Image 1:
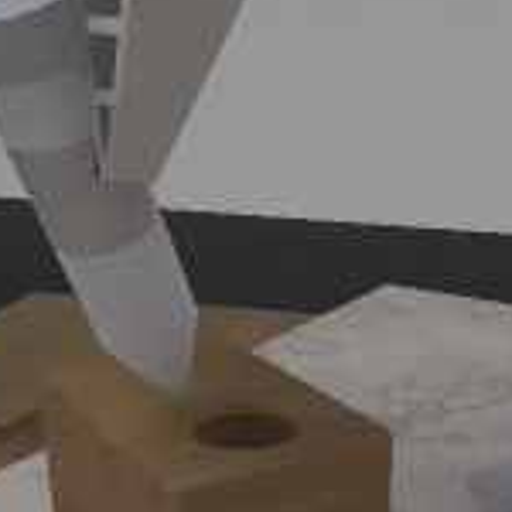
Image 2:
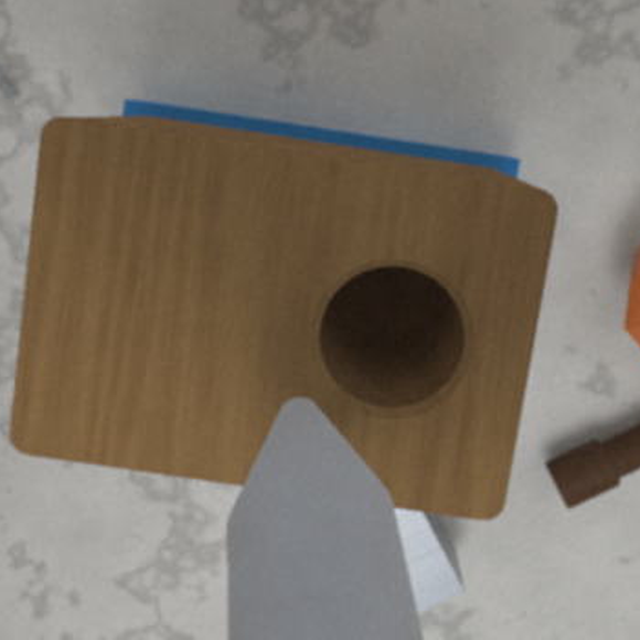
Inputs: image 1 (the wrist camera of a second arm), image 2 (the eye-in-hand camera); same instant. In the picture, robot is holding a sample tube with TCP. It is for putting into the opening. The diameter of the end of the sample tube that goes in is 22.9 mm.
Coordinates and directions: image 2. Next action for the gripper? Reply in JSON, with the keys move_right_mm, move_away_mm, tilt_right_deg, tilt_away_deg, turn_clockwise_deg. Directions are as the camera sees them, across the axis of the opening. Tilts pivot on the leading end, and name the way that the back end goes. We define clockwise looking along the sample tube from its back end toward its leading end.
{"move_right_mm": 14.5, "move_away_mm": -10.2, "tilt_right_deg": -11, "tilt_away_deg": -24, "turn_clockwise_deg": 0}
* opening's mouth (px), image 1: [245, 426]
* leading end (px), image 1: [175, 386]
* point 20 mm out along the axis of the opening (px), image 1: [243, 348]
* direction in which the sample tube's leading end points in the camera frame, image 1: [0.11, 0.69, 0.72]
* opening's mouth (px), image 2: [392, 340]
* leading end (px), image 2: [298, 410]
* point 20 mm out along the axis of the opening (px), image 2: [397, 381]
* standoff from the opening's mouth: 8.1 mm
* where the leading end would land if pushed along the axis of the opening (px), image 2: [302, 392]
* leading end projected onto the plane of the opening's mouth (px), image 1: [177, 417]
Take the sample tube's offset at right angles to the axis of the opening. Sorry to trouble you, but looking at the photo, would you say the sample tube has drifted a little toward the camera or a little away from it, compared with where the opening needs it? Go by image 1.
away
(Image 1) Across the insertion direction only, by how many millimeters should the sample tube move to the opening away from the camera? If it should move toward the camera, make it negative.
-7.3 mm
